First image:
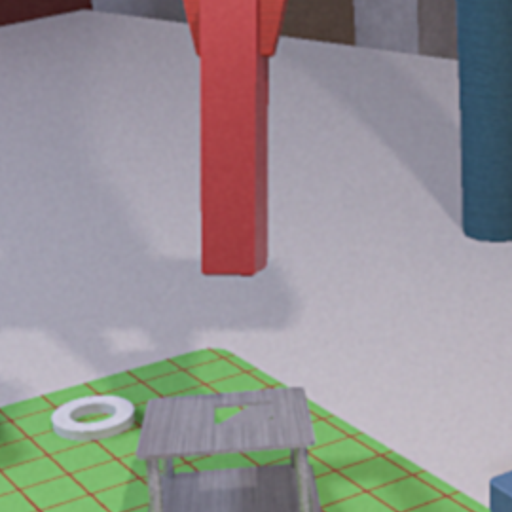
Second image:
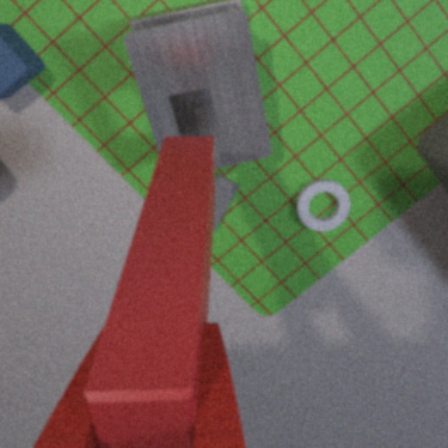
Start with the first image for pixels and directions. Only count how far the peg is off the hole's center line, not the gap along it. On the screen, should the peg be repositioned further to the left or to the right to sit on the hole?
It should be repositioned further to the left.
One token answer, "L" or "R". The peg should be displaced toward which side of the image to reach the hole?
L
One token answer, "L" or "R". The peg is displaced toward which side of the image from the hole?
R
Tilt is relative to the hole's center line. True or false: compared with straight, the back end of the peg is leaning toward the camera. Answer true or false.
false
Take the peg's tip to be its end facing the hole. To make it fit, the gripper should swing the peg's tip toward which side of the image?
Right
